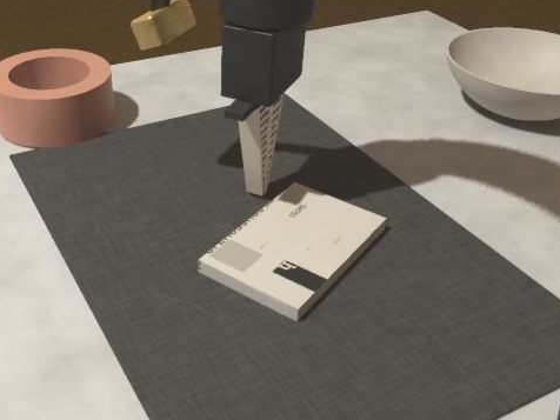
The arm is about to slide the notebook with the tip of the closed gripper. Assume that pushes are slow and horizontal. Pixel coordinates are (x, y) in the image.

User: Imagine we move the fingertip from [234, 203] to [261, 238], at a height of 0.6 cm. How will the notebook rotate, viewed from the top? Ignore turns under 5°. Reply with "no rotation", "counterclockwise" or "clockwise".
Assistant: counterclockwise
